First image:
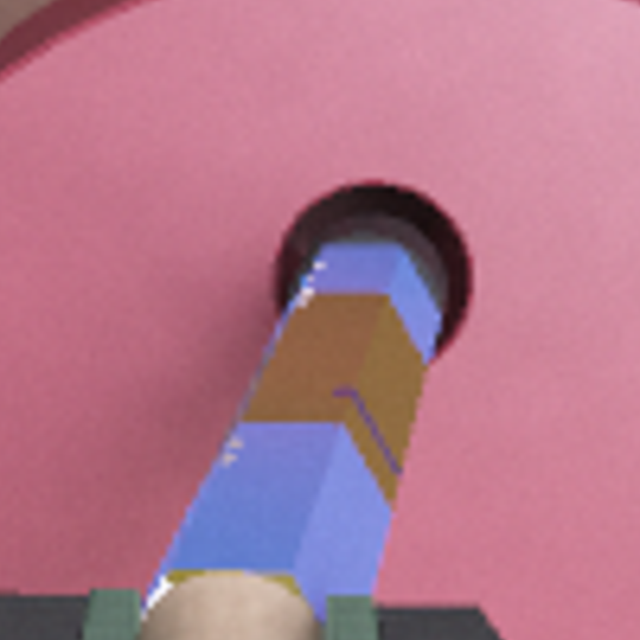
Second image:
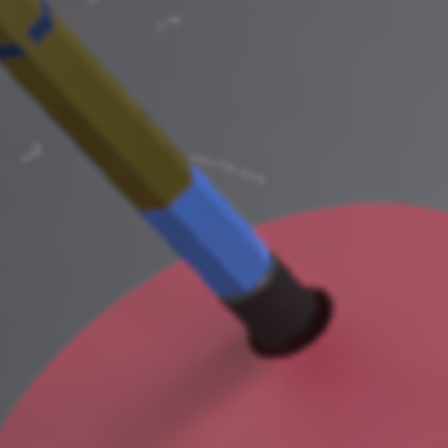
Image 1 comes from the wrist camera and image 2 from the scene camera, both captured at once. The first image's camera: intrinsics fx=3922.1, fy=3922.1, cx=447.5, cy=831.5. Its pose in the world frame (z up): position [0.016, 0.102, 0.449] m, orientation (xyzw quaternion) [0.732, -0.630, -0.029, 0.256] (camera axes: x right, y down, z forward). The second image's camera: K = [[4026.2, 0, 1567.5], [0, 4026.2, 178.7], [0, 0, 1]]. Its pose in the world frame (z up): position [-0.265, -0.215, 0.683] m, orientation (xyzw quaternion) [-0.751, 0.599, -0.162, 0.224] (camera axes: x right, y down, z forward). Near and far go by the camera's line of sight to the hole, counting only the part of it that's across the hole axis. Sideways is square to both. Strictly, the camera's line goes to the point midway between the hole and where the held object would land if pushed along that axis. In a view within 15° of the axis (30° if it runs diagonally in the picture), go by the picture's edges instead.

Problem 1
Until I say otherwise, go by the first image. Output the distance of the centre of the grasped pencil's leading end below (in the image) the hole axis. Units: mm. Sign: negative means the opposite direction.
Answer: 0.2
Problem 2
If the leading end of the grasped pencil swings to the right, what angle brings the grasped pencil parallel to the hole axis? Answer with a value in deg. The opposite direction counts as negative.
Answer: -5
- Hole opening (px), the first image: (373, 282)
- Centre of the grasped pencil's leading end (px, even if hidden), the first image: (373, 286)
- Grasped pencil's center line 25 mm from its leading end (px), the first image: (348, 353)
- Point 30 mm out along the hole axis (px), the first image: (389, 366)
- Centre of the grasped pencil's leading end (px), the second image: (288, 321)
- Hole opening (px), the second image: (290, 322)
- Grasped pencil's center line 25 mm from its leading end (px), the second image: (180, 204)
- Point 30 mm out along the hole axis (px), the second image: (177, 179)
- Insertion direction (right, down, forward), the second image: [0.25, 0.64, 0.73]
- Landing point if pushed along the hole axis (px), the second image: (289, 323)
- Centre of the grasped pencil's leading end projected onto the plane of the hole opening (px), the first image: (373, 285)
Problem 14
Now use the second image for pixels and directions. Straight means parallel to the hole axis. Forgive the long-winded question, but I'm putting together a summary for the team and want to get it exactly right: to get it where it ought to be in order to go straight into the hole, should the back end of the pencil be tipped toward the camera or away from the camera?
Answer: Toward
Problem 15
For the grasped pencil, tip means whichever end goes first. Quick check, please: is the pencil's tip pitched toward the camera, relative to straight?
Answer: Yes
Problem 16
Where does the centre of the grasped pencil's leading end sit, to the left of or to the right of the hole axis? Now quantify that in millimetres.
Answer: 0.2 mm left
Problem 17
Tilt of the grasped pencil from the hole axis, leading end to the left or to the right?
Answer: Right
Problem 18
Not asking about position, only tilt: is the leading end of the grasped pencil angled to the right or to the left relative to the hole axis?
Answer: Right
